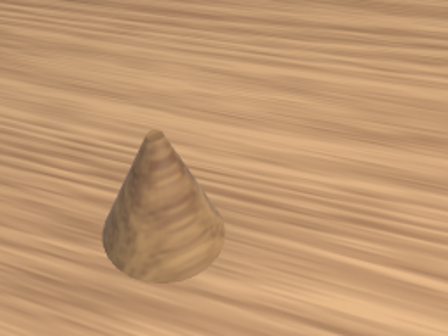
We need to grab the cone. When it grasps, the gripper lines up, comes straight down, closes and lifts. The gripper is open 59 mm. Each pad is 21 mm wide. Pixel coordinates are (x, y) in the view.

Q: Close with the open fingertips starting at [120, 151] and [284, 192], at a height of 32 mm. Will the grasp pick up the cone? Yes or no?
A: Yes
